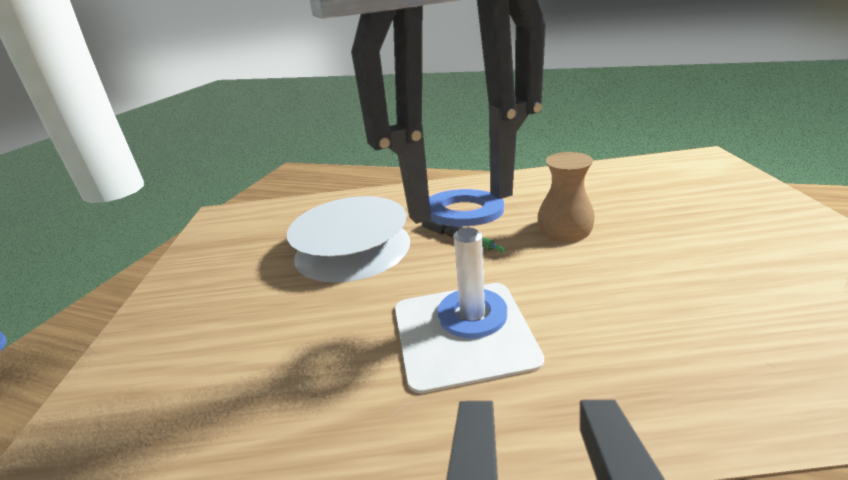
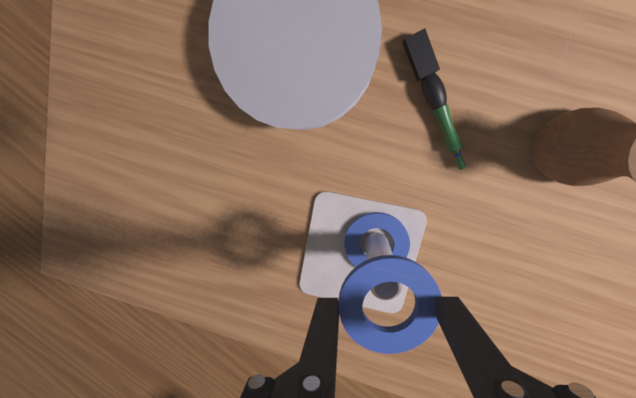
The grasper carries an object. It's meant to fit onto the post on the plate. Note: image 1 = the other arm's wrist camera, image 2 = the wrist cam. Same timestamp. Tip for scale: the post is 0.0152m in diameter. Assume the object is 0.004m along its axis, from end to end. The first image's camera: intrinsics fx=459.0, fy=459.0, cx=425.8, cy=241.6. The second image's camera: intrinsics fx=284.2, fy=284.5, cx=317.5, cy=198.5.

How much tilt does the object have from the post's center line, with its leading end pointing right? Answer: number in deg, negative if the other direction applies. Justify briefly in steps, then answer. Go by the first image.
Leading end at [463, 210]
10 mm back along its center line: [463, 192]
If it were straight, that would be at [462, 193]
The difference has a component of 1.0 px right
At about 1.94 px/mm, that's 1.0 / 1.94 = 0.5 mm
Its rear end leans asin(0.5 / 10) = 3° that way, so its leading end points left
Answer: -3
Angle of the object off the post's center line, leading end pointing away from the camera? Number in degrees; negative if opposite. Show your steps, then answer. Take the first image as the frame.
If it were straight, the object would be seen about 62° from end-on
It's seen about 68° from end-on
Its rear end leans 68 - 62 = 6° away from the camera, so its leading end points toward the camera
Answer: -6
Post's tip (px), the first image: [467, 232]
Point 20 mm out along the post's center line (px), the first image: [465, 199]
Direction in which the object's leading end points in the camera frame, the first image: [0.04, 0.90, 0.44]
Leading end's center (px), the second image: [388, 302]
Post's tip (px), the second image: [386, 288]
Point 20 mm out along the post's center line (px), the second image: [392, 314]
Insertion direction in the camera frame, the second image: [0.12, -0.22, 0.97]
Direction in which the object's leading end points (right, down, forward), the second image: [0.04, -0.16, 0.99]
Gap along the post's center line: 13.2 mm
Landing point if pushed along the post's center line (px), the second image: [384, 285]
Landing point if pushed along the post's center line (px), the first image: [465, 231]
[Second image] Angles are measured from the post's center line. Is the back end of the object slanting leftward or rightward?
It slants rightward.
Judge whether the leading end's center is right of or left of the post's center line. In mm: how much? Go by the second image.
Left, 0.6 mm
